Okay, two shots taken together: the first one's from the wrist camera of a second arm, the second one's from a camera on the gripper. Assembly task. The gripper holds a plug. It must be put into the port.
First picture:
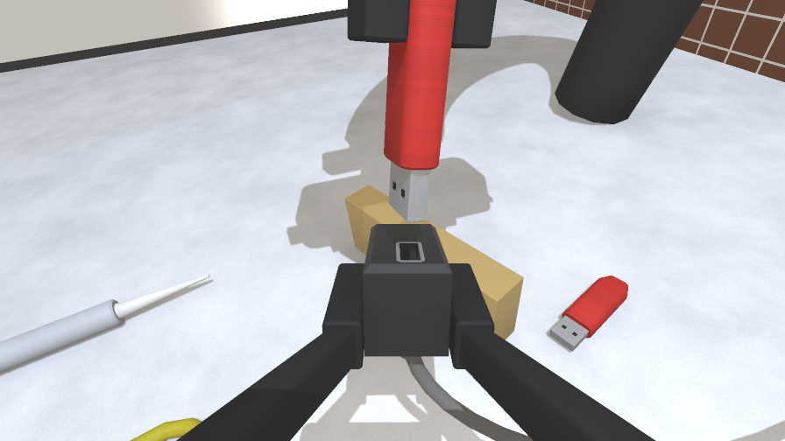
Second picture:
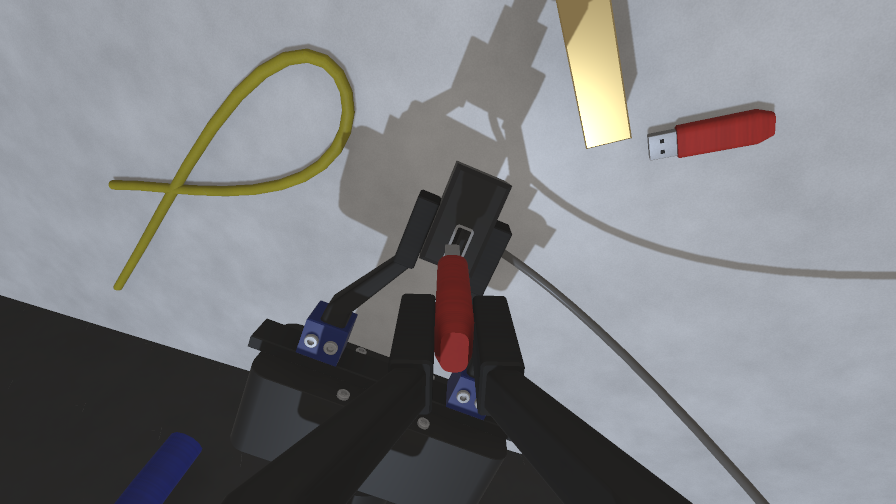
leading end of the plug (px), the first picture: (406, 212)
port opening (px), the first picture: (409, 251)
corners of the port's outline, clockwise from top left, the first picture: (399, 243), (417, 243), (421, 260), (400, 260)
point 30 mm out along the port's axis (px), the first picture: (411, 126)
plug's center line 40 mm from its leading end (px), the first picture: (420, 16)
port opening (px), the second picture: (458, 245)
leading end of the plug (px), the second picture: (451, 261)
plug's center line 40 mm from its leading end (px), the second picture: (453, 328)
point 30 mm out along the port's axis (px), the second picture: (460, 270)
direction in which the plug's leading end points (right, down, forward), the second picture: [0.00, -0.38, 0.93]
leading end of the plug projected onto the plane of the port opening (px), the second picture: (451, 253)
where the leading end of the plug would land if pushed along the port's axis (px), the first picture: (405, 256)

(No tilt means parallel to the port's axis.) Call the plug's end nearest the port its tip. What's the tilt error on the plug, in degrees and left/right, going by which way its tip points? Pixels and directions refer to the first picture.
4° left

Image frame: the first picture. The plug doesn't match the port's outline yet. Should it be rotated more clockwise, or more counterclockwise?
It should be rotated more clockwise.

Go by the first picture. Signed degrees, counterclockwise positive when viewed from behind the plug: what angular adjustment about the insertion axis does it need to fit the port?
-21

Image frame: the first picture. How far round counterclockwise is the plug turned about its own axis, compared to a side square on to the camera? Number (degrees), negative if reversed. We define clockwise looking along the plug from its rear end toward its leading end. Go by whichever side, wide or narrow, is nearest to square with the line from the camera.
24

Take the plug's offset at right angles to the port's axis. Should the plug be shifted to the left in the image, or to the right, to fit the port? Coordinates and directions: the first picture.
It should be shifted to the right.

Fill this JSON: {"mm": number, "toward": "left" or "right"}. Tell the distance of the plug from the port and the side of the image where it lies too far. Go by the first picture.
{"mm": 0.9, "toward": "left"}

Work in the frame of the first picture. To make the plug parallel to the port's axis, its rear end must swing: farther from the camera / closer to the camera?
farther

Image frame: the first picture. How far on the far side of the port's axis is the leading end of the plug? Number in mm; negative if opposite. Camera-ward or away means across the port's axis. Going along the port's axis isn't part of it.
-3.5

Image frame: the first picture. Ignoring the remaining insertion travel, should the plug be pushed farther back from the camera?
Yes.
